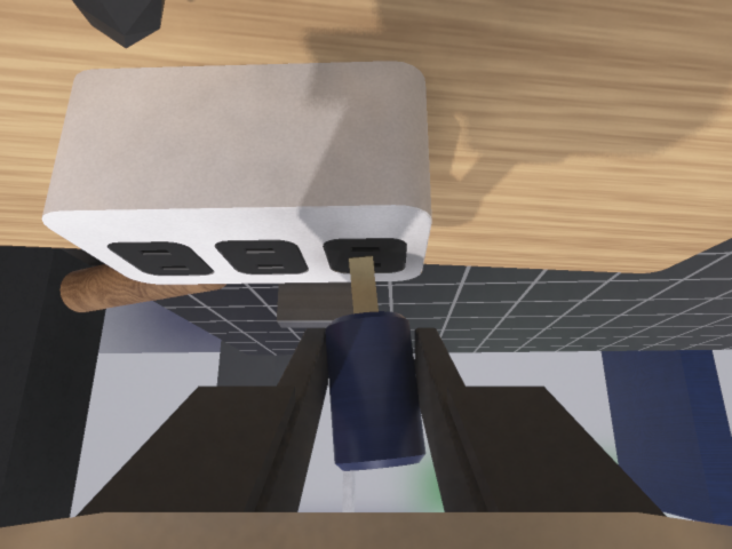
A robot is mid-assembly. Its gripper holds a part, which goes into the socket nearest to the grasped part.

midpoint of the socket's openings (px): x=366, y=257

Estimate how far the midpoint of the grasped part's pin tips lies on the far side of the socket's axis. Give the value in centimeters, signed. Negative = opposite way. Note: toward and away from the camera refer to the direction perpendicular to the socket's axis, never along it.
-0.1
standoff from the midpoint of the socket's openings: 0.3 cm
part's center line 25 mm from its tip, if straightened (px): x=360, y=355

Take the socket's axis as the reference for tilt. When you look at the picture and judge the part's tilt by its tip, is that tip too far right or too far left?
The tip is too far left.

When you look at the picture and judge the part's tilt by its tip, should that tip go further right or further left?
The tip should go further right.
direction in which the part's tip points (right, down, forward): [-0.10, -0.94, 0.32]
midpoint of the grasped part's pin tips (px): x=361, y=265

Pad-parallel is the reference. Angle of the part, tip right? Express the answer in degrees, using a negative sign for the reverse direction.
-6
